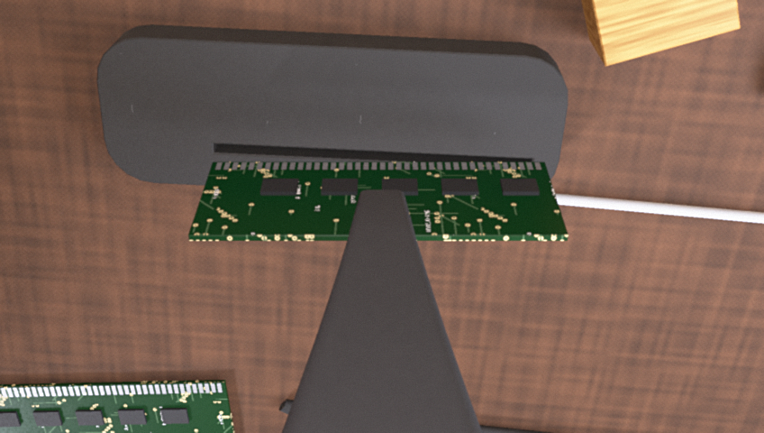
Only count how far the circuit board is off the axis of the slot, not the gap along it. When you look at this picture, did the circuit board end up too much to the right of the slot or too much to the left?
right

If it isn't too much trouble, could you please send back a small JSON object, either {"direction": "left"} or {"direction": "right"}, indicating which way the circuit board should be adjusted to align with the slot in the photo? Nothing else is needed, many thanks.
{"direction": "left"}

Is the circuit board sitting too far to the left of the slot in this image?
No

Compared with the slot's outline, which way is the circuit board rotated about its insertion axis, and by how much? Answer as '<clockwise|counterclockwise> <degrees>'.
counterclockwise 2

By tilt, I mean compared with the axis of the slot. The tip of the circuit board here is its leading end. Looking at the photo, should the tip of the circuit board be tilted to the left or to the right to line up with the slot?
To the right.

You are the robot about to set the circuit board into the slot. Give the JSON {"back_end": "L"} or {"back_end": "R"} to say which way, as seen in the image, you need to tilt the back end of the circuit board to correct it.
{"back_end": "L"}

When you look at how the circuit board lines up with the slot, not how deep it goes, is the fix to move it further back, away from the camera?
Yes

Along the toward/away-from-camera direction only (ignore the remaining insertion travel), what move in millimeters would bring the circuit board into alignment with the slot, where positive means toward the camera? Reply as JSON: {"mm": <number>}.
{"mm": -3.0}

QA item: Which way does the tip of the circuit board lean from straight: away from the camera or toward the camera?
The tip leans 4° toward the camera.

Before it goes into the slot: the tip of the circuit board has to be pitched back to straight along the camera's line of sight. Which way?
Away from the lens
